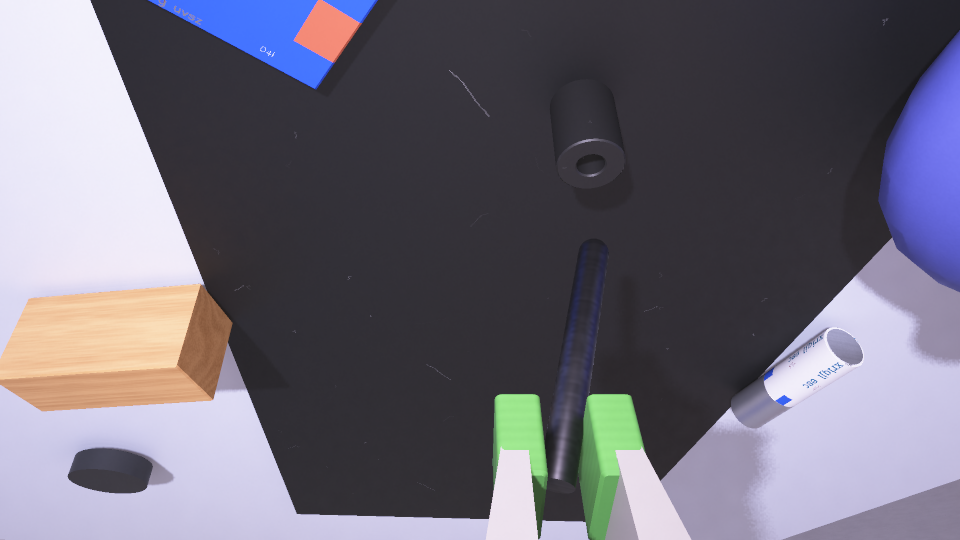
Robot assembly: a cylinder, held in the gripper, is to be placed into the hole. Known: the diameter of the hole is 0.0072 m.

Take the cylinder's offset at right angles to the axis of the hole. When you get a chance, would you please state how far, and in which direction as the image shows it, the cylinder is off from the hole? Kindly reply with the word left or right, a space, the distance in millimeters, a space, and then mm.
left 1.5 mm
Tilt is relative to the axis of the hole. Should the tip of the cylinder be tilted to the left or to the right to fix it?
The tip should be tilted to the left.
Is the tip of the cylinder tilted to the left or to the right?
The tip is tilted to the right.
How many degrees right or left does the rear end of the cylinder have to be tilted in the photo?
13° right.
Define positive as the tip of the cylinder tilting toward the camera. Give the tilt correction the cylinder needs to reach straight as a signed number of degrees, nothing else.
3
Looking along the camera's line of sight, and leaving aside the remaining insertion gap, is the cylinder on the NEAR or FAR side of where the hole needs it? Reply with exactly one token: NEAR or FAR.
NEAR
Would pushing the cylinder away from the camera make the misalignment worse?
No
